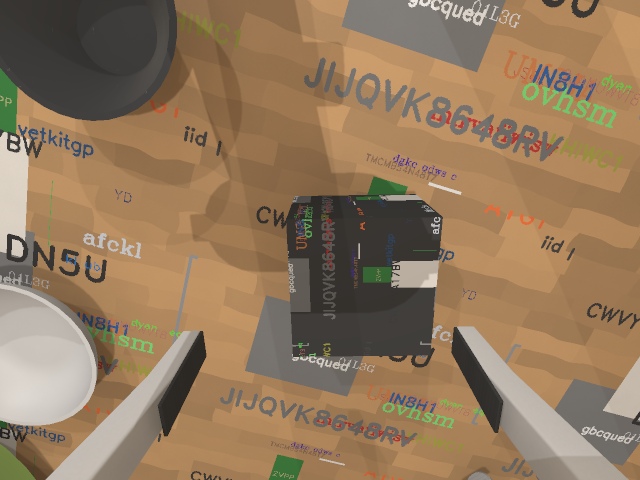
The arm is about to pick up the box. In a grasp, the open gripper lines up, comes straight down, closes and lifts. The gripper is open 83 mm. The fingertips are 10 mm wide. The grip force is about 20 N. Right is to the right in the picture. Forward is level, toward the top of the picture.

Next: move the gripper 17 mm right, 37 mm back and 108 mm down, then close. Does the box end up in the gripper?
Yes.

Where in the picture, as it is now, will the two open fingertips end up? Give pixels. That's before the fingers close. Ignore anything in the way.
[287, 295] and [416, 293]

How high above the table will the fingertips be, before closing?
8 mm

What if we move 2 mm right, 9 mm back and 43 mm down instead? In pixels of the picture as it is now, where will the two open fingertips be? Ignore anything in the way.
[240, 305] and [423, 302]

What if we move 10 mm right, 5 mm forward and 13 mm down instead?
[242, 311] and [470, 308]

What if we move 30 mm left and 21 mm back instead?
[127, 392] and [361, 389]

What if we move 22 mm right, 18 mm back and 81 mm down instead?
[291, 286] and [440, 283]

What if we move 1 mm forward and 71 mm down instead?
[246, 261] and [407, 258]

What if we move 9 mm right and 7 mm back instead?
[232, 359] and [475, 356]

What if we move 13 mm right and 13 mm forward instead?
[240, 309] and [497, 305]
